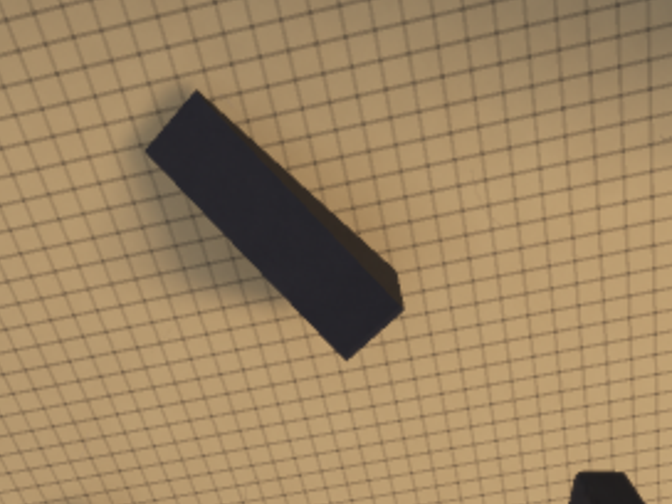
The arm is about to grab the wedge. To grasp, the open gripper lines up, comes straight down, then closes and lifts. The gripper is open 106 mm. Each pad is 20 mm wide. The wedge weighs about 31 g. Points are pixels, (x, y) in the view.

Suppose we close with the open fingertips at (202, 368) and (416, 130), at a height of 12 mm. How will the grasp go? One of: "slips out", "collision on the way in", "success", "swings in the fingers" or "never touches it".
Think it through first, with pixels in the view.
Way in: clear.
The fingers overlap it by 11 mm from their tips.
Width at the pads: 24 mm
Once gripped, the pads press on it head-on.
Weight: about 31 g
Center of mass: (301, 246), 2 mm horizontally from the middle of where it's gripped
The pads can hold that.
Answer: success
